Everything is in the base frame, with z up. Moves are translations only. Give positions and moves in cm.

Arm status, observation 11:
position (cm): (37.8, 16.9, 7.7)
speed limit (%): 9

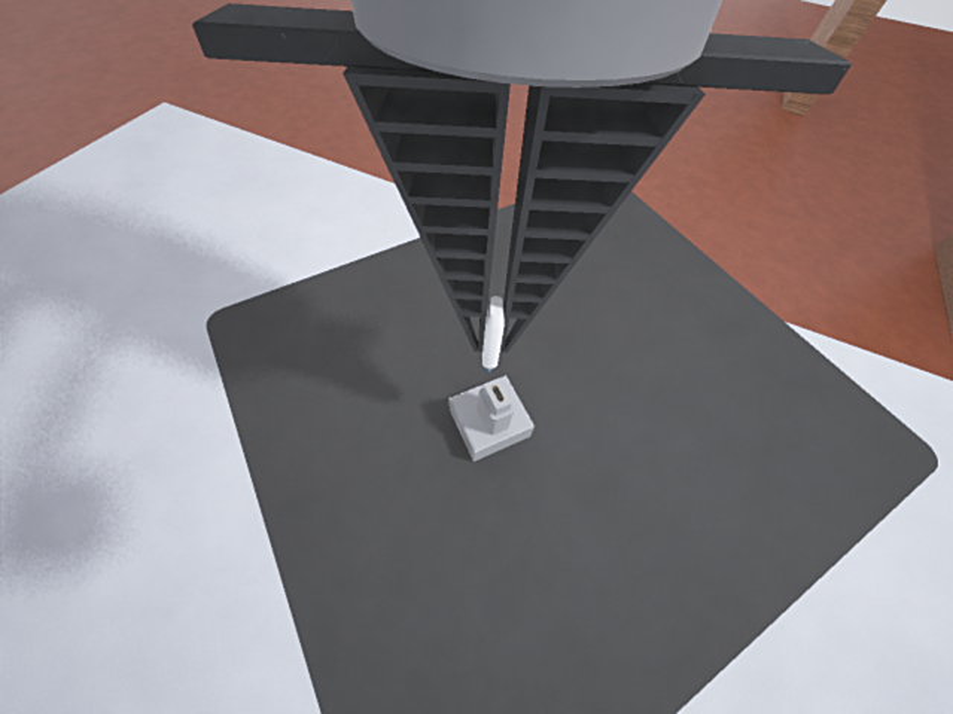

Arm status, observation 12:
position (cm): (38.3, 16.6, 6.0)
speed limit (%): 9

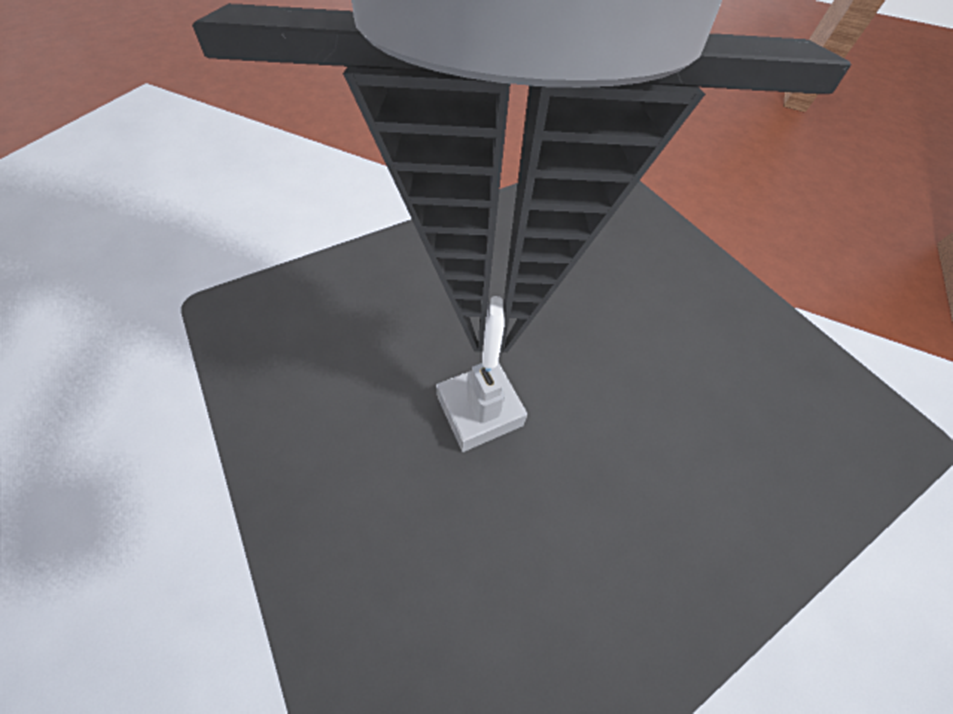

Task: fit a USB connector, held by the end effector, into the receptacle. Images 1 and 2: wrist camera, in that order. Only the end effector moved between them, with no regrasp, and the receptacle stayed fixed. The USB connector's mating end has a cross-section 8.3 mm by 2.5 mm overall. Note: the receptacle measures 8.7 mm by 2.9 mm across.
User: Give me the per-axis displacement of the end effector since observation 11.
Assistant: (0.5, -0.3, -1.7)
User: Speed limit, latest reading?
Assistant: 9%
